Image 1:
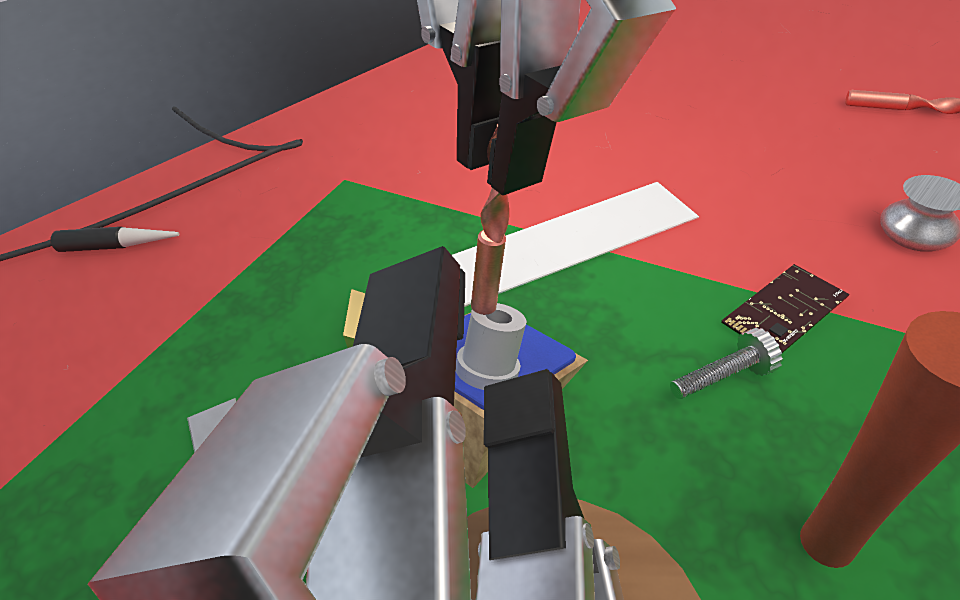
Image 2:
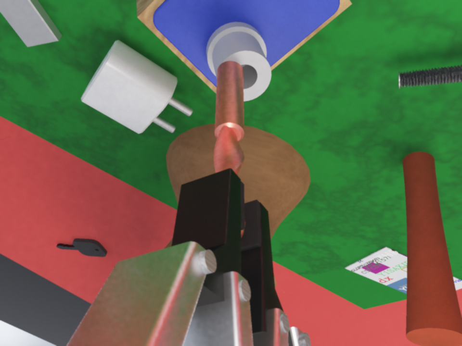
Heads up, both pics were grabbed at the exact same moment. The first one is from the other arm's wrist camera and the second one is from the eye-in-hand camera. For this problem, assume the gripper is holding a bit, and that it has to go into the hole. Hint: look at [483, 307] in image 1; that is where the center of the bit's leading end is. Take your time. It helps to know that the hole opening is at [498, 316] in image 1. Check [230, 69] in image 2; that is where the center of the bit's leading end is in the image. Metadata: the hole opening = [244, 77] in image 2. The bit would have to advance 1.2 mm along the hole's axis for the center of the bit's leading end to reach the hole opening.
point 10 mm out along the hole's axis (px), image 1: [504, 293]
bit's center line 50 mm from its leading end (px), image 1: [497, 195]
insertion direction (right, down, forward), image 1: [-0.18, 0.87, 0.46]
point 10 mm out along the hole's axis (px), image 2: [248, 88]
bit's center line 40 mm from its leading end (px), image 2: [229, 148]
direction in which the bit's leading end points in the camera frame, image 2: [0.01, -0.78, 0.63]
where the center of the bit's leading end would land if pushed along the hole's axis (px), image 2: [229, 68]
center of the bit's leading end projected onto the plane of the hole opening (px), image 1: [482, 310]
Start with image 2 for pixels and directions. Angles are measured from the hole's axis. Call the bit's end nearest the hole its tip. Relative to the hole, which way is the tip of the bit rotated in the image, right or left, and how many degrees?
Right, 11 degrees
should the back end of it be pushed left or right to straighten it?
right
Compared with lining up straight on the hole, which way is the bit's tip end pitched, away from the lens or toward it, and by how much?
Toward the lens, 11°
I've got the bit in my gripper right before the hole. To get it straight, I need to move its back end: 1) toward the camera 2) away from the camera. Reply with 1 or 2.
1
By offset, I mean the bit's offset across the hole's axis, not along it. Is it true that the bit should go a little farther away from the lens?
Yes
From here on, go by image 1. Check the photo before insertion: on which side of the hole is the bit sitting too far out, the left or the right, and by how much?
The left, 6 mm
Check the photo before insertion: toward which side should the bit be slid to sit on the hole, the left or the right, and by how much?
The right, 6 mm
